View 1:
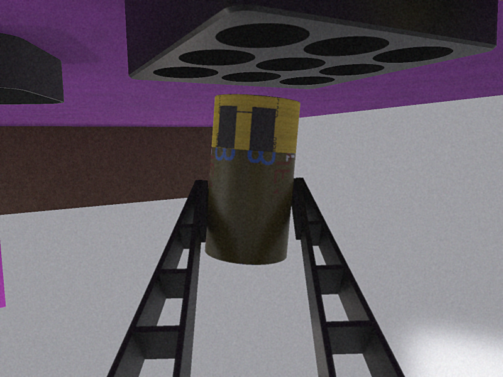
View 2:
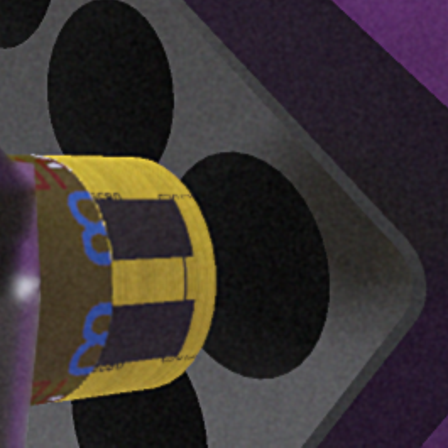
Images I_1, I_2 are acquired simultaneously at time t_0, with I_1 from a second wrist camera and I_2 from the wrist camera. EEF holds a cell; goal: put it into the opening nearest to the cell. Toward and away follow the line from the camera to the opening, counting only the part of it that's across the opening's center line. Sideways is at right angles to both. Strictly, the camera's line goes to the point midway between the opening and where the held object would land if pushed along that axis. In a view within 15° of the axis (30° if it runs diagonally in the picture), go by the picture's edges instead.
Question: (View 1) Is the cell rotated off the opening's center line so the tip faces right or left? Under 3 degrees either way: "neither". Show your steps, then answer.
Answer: Tip at [257, 99]
50 mm back along its center line: [247, 226]
If it were straight, that would be at [260, 227]
The difference has a component of 12.7 px left
At about 2.51 px/mm, that's 12.7 / 2.51 = 5.1 mm
Its tail end leans asin(5.1 / 50) = 6° that way, so its tip points right
=> Right
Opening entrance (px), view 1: [262, 36]
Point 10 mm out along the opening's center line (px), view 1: [262, 63]
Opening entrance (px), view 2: [239, 263]
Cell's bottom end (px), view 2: [135, 269]
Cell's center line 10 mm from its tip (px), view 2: [84, 272]
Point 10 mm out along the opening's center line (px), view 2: [196, 272]
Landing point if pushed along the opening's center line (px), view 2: [241, 249]
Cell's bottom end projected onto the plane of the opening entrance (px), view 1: [256, 37]
